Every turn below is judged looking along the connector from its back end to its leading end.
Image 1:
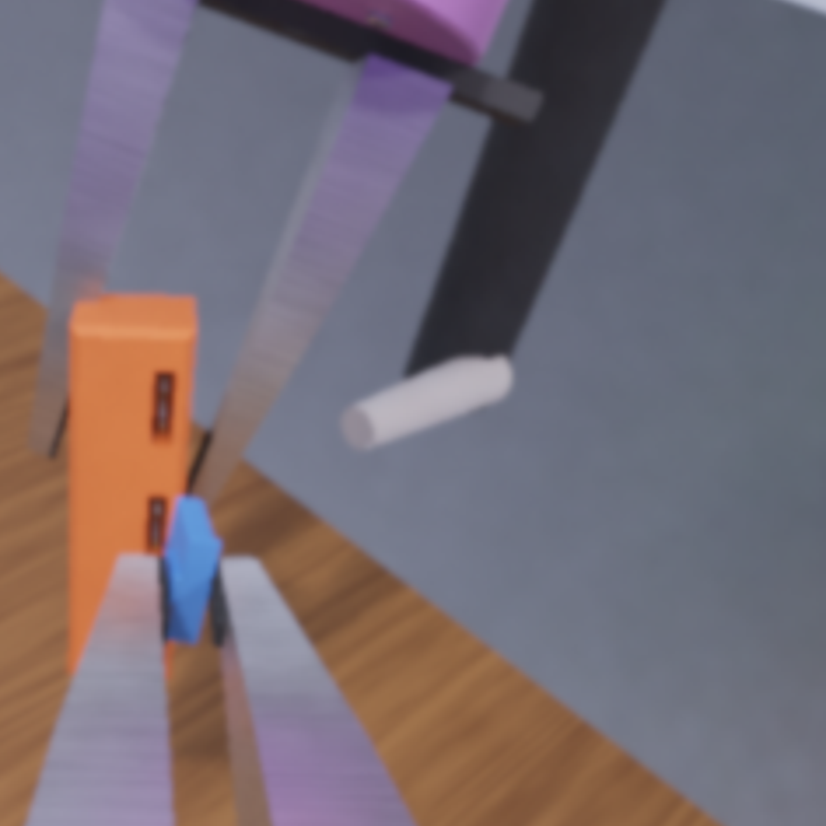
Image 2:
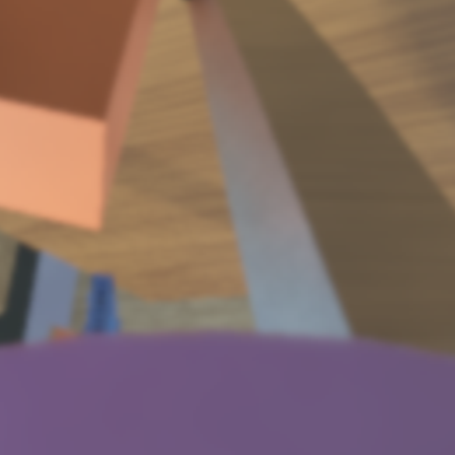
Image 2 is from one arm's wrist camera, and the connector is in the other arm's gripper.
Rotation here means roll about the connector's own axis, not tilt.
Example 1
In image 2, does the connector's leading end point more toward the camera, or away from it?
toward

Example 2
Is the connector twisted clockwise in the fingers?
yes

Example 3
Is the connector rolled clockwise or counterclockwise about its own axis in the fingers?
clockwise

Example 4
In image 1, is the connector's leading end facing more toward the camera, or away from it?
away
